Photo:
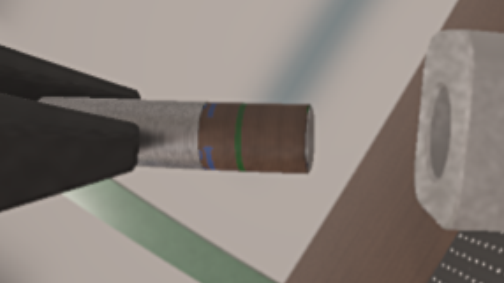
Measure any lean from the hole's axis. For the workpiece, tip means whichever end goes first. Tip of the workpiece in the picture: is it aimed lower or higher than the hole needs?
higher
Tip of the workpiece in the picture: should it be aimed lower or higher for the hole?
lower
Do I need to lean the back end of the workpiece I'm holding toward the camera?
Yes.
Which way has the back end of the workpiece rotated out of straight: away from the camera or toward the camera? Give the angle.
Away from the camera, 11°
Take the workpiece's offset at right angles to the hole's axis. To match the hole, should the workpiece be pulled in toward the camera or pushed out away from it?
Pulled in
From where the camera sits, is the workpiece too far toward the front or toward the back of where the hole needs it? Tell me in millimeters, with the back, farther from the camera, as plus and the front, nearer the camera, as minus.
+21 mm
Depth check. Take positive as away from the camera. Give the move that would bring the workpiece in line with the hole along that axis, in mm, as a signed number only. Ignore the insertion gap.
-21
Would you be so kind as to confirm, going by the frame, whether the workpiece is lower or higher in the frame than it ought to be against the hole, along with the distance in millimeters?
Lower, 2 mm
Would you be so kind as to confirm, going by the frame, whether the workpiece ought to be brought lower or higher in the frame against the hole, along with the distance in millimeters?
Higher, 2 mm
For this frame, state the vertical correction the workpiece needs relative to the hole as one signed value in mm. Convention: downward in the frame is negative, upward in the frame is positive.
+2 mm
